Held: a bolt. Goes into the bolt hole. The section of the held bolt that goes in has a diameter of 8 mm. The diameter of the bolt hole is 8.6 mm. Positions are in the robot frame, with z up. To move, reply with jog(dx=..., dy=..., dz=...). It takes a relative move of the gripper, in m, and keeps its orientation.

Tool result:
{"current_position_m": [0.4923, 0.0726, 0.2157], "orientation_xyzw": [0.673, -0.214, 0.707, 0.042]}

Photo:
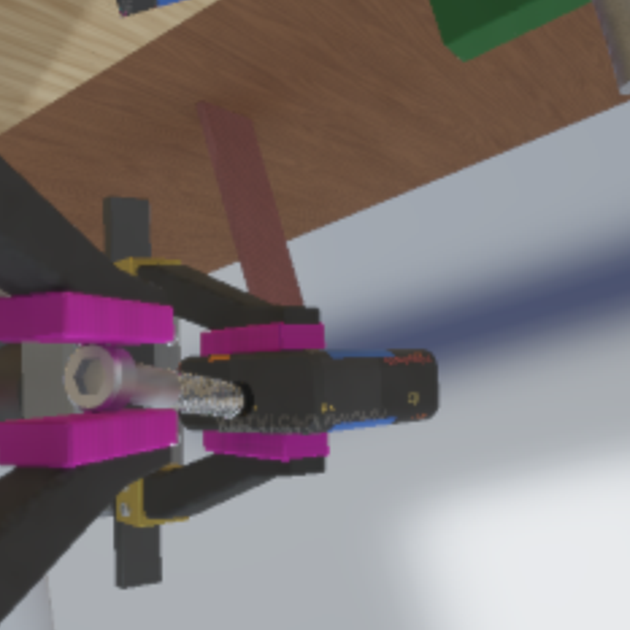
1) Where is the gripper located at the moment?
[0.4923, 0.0726, 0.2157]
